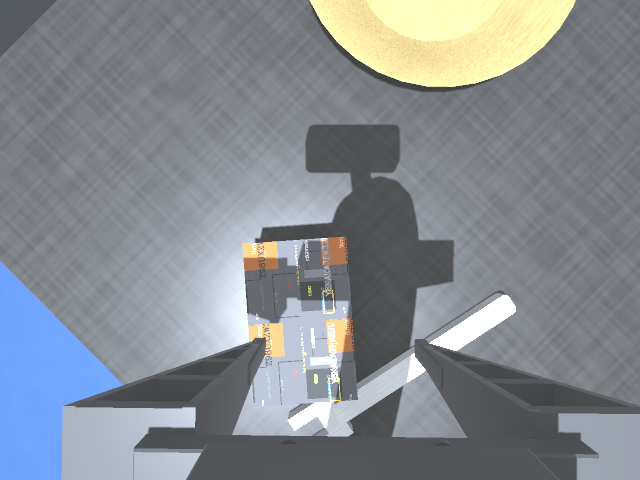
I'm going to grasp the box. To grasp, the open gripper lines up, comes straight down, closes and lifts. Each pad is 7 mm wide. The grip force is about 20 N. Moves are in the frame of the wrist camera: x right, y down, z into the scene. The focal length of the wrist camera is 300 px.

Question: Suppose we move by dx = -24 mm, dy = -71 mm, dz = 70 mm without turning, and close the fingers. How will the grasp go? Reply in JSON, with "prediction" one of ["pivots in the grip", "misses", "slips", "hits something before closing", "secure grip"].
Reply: {"prediction": "misses"}

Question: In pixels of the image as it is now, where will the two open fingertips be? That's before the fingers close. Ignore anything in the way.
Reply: [251, 220] and [353, 221]
